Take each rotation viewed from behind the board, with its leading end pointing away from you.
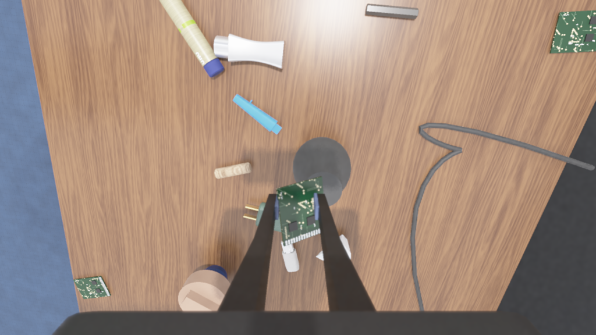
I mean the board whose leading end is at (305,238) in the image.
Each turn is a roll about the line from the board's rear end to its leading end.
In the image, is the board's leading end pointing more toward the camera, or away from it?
Away

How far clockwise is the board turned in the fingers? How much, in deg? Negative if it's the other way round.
-28

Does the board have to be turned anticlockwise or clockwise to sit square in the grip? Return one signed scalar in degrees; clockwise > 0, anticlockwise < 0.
28
